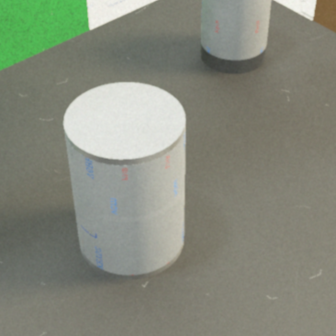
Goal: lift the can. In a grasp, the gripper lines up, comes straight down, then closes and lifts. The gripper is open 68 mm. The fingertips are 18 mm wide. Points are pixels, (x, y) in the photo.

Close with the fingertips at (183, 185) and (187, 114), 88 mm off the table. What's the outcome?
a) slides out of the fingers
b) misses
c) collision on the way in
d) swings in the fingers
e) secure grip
a
